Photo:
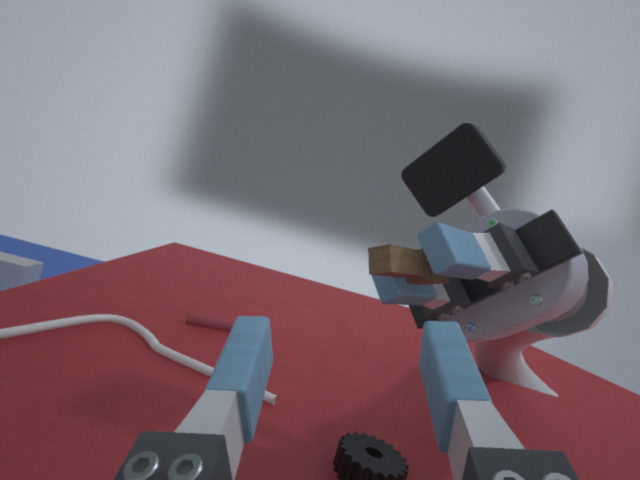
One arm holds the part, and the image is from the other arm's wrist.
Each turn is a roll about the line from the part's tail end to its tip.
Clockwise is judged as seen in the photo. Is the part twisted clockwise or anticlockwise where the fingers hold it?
Clockwise
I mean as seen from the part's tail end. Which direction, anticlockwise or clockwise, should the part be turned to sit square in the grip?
Clockwise
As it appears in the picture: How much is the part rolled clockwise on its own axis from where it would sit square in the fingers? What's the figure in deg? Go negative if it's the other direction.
22
